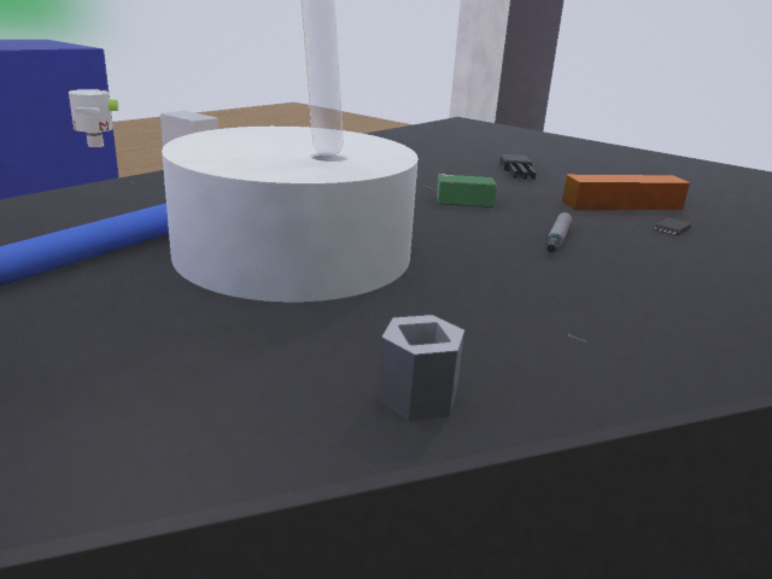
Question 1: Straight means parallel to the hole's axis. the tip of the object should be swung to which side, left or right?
left
